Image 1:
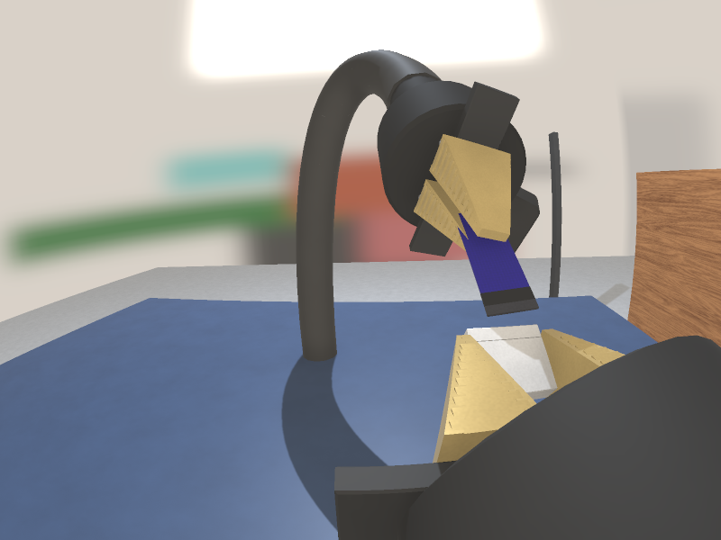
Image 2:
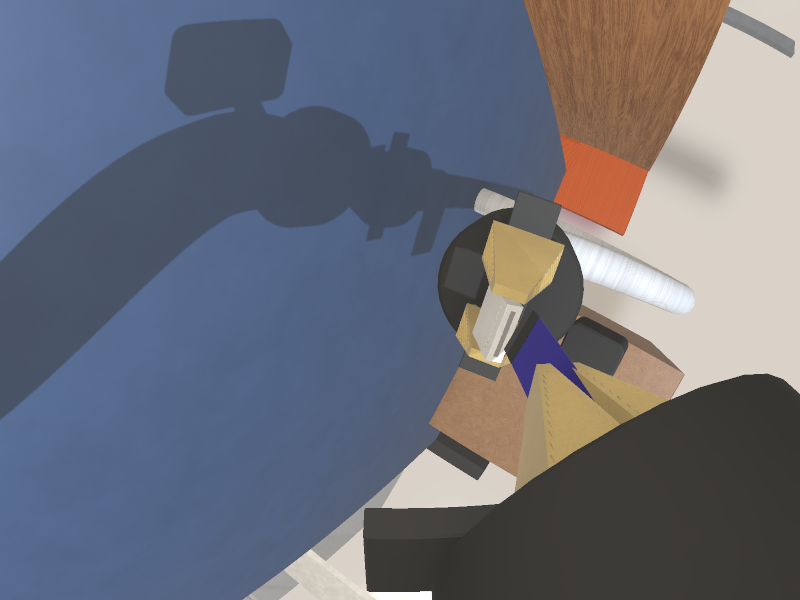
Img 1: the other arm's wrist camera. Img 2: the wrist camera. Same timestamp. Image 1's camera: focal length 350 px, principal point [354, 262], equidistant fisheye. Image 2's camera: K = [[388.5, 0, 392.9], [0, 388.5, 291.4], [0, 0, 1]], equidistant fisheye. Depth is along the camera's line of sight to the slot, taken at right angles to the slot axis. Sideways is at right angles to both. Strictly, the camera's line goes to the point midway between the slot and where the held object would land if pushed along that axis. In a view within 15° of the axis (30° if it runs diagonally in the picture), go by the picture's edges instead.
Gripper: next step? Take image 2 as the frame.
Roll the held strip 9° anticlockwise, as seen from its rear end. Move the held strip 5.7 mm to the left and 5.0 mm further from the camera. Then guide it straight in.
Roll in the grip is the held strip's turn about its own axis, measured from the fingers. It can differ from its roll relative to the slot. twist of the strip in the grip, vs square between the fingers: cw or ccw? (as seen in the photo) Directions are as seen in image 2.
cw
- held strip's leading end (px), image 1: [513, 312]
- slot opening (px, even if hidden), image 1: [499, 331]
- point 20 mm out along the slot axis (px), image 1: [486, 285]
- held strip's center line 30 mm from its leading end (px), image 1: [491, 253]
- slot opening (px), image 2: [504, 335]
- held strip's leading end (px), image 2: [517, 328]
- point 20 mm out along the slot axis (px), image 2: [521, 363]
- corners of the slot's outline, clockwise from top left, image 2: [511, 311], [515, 312], [497, 357], [493, 356]
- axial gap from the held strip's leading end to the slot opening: 7.7 mm
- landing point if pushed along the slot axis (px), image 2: [511, 318]
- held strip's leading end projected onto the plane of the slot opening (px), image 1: [519, 330]
